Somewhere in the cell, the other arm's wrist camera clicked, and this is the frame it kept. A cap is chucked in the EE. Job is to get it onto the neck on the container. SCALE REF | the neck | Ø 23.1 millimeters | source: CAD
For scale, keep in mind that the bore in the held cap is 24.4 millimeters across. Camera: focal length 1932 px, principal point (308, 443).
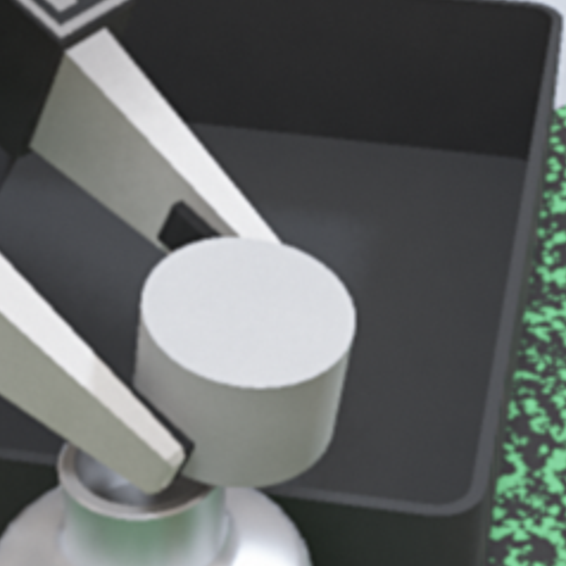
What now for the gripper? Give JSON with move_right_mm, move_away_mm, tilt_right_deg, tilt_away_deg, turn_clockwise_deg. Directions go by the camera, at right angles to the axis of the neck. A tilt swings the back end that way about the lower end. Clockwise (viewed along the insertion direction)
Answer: {"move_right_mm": -12.8, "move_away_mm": -3.7, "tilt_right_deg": -6, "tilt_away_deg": 7, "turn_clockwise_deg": 0}
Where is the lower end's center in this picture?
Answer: (233, 412)
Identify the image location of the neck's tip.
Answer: (141, 459)
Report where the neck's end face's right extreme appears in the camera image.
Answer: (221, 456)
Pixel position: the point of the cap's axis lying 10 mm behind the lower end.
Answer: (240, 362)
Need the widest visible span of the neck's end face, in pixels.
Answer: 160
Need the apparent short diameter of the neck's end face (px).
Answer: 106
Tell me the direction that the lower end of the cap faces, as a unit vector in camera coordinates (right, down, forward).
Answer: [-0.13, 0.67, 0.73]
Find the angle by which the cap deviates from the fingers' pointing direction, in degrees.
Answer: 75.0
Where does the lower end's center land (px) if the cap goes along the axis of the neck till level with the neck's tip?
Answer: (233, 438)
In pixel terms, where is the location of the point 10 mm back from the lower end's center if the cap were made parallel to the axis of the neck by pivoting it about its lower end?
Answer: (232, 356)
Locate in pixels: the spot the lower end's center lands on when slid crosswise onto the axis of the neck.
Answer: (140, 433)
